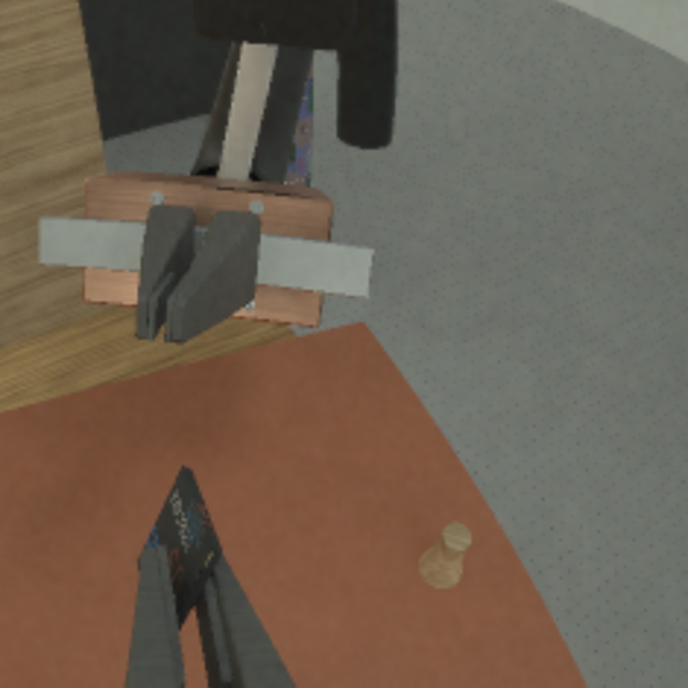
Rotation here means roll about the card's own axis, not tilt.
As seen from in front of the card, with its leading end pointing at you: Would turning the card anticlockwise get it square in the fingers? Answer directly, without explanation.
No
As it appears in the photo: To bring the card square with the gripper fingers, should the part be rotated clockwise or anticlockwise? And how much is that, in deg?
Anticlockwise, 20 degrees
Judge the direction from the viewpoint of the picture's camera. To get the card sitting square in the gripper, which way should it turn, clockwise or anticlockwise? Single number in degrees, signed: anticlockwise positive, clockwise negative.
+20
